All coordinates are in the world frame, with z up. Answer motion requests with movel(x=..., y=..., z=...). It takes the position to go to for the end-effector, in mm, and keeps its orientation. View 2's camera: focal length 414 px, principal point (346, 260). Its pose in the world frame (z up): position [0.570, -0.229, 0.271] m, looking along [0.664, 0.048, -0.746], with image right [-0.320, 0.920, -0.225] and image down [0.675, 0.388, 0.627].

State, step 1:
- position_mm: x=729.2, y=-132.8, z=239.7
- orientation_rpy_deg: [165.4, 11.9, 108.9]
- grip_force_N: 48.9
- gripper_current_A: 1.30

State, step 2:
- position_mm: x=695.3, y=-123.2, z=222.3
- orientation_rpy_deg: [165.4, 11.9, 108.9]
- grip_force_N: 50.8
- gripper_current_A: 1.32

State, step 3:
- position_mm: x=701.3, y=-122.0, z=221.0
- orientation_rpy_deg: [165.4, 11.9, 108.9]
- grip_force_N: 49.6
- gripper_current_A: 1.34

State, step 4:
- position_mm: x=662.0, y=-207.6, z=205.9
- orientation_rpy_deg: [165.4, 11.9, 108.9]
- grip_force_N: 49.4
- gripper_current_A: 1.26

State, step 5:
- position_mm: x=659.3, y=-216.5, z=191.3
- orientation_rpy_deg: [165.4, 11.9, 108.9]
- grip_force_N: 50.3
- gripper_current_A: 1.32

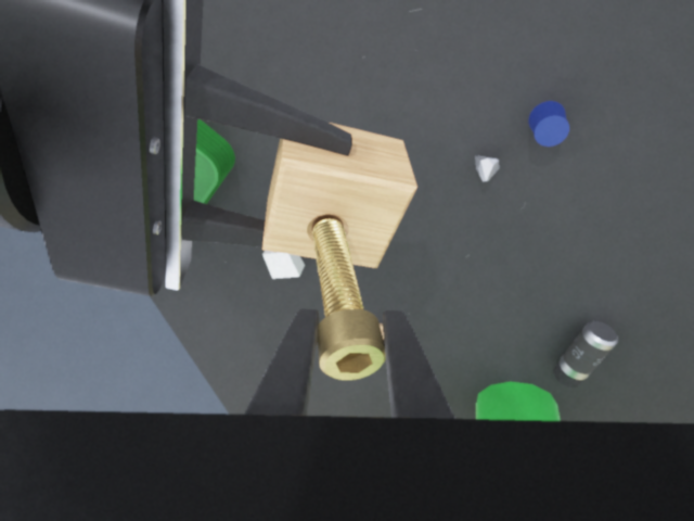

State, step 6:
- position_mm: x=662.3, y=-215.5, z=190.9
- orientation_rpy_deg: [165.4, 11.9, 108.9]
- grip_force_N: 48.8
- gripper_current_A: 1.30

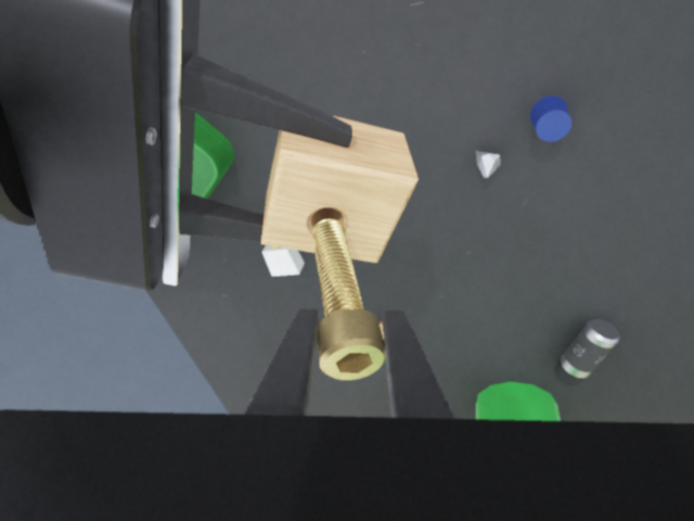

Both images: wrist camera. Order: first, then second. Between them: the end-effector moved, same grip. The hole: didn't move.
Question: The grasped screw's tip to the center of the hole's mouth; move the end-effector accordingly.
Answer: movel(x=660.8, y=-216.7, z=189.1)
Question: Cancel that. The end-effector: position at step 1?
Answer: x=729.2, y=-132.8, z=239.7
